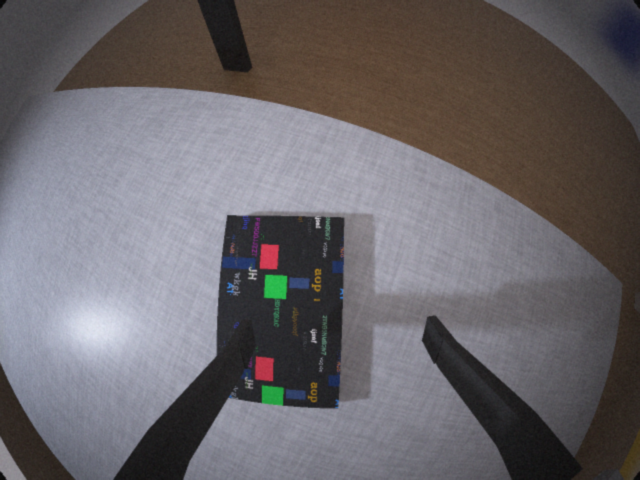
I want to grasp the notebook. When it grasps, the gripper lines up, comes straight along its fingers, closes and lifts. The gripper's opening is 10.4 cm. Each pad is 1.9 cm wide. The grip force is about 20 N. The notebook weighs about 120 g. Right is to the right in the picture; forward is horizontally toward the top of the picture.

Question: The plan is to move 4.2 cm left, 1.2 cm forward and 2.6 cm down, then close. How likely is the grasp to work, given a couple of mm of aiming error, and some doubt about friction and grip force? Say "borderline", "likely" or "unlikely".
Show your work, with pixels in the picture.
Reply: Open fingertips: (210, 307) and (352, 311)
Their height above the table: 1.1 cm
Way in: clear.
The fingers overlap it by 0.7 cm from their tips.
Width at the pads: 9.0 cm
Once gripped, the pads press on it head-on.
Weight: about 120 g
Center of mass: (278, 311)
The pads can hold that.
Answer: likely

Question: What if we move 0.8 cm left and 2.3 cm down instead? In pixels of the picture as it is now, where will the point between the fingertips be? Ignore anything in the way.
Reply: (327, 329)

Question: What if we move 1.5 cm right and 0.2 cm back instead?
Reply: (365, 336)

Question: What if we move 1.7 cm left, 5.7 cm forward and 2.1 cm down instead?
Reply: (314, 246)
